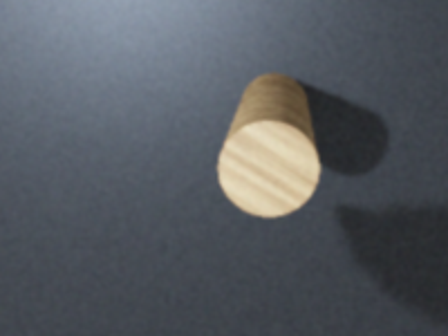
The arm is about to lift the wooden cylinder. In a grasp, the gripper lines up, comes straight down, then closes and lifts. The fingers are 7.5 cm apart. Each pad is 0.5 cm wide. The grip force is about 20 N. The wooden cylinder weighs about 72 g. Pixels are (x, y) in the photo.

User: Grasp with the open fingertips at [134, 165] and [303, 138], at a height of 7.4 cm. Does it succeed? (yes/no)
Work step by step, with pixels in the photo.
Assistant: Way in: a finger hits the wooden cylinder at [306, 159].
Answer: no
